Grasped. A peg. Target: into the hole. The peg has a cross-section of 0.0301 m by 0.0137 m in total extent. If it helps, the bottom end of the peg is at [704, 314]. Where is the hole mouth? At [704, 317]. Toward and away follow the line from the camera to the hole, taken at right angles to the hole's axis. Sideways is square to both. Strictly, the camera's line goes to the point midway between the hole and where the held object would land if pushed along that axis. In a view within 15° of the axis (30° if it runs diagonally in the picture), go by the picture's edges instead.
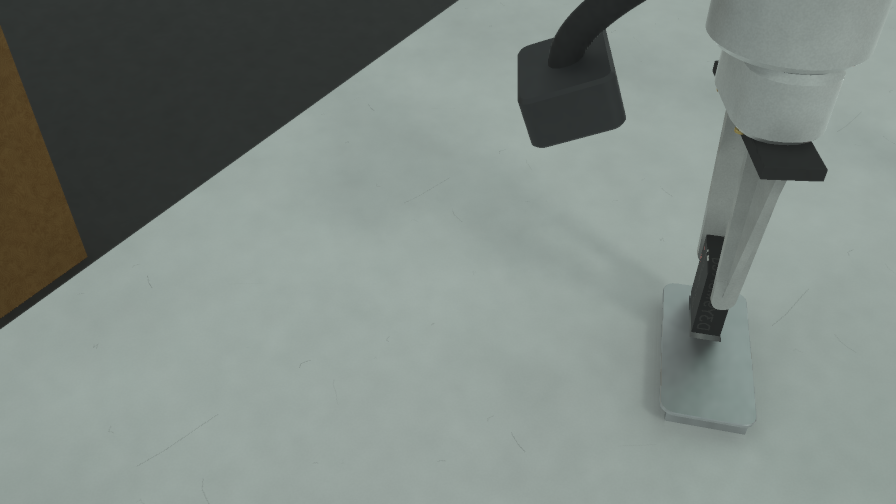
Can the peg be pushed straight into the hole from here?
Yes. It's lined up and straight, so slide it straight in.
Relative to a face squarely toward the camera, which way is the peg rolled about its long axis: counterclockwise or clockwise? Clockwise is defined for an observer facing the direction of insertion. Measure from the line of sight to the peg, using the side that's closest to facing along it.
counterclockwise
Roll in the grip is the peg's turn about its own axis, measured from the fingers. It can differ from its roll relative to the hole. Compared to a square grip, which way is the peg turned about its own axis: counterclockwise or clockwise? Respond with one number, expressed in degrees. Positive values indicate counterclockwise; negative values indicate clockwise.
-10
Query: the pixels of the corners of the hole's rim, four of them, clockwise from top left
[689, 295], [718, 299], [720, 342], [689, 337]
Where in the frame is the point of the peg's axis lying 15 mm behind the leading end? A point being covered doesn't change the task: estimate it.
[711, 292]
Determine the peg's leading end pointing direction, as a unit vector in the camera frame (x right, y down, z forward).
[0.00, 0.76, 0.65]
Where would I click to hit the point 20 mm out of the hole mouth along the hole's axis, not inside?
[713, 288]
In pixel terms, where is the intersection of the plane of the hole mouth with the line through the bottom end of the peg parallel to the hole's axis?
[703, 317]
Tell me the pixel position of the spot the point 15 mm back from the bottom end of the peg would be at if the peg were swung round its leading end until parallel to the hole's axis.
[711, 292]
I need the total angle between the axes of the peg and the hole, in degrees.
0°
